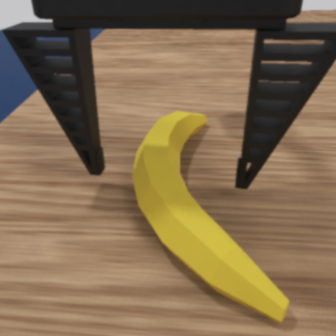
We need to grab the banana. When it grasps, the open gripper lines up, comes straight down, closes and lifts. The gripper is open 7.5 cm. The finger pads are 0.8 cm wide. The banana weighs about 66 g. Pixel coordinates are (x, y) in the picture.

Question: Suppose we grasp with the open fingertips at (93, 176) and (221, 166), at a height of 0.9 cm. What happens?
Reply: It's held firmly, and lifts cleanly.
